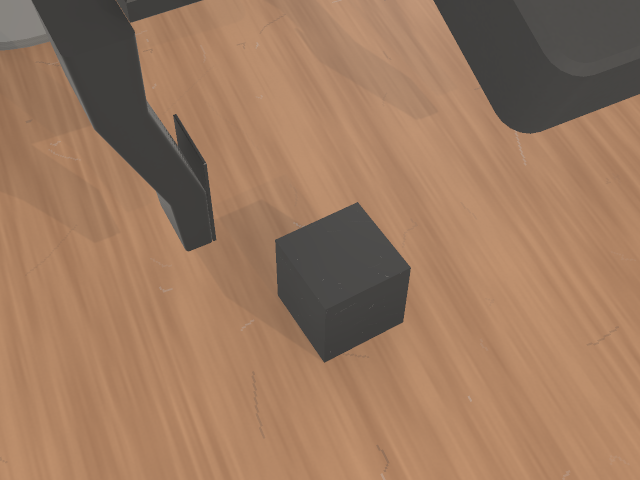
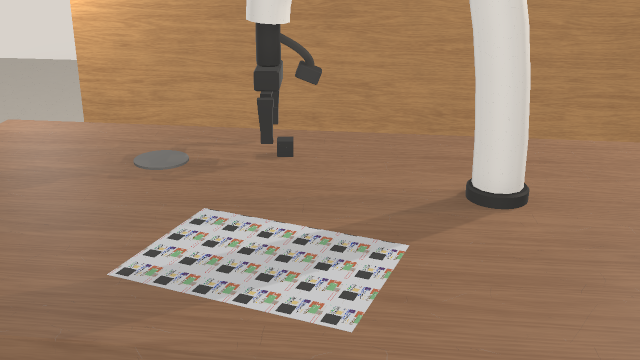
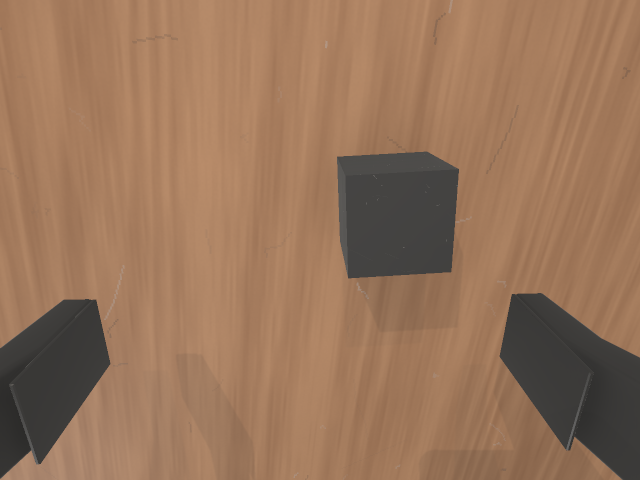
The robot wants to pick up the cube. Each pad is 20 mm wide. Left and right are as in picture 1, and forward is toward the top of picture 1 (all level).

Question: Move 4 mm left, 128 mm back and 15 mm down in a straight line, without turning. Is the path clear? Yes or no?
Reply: Yes
